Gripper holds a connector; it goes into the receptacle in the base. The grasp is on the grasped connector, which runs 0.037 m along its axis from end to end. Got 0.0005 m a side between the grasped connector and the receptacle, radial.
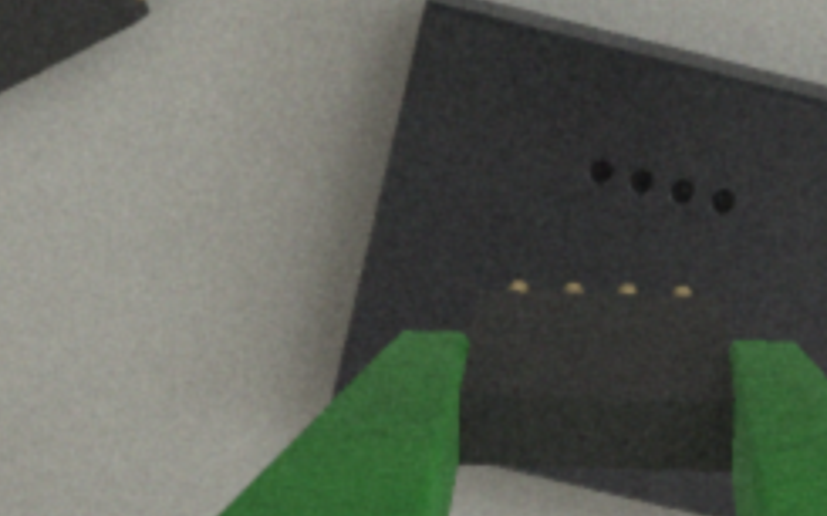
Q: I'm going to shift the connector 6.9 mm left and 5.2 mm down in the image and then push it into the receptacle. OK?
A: Not yet. That move goes the wrong way. Turn the connector 13° clockwise, as seen from its tail end. Move the connector 6.9 mm right and 5.2 mm down in the image. Then push it straight in.

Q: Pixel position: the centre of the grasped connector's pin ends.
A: (600, 293)

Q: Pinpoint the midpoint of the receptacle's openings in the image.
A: (661, 187)

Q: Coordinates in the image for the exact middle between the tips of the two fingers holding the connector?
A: (597, 379)

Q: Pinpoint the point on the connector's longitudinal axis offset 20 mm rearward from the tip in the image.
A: (598, 362)

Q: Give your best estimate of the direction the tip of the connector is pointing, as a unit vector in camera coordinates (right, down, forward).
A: [0.00, -0.25, 0.97]

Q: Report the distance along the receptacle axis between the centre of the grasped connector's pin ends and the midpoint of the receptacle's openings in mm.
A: Hard to tell when looking along the axis: about 41 to 69 mm. A look from the side would help.

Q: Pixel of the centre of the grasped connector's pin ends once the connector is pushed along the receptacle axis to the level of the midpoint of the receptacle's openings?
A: (604, 145)

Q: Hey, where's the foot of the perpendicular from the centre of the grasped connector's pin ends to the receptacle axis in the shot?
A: (673, 346)

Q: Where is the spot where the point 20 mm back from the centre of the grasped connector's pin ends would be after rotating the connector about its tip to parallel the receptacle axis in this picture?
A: (598, 362)
